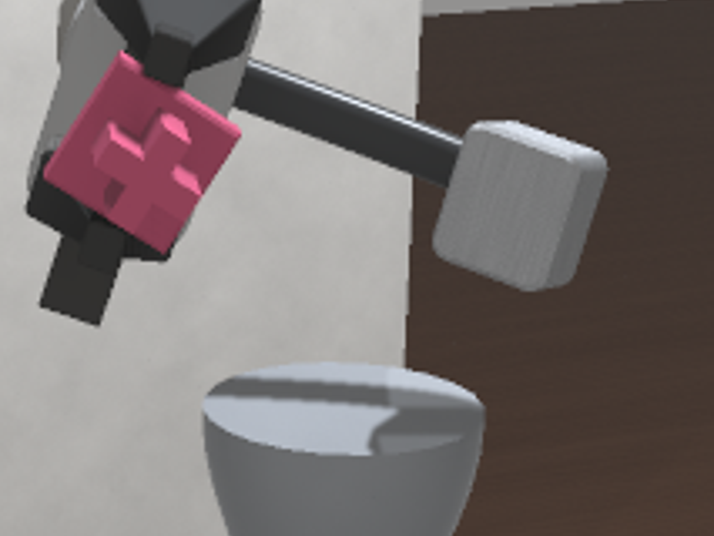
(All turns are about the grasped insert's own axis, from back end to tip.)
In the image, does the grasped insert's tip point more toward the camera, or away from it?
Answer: Toward
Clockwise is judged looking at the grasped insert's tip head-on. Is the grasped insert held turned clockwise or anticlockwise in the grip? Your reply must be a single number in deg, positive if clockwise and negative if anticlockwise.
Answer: 14
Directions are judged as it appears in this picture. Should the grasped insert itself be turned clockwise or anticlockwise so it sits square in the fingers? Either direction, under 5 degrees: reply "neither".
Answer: Anticlockwise
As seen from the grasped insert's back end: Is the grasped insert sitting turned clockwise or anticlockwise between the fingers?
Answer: Anticlockwise
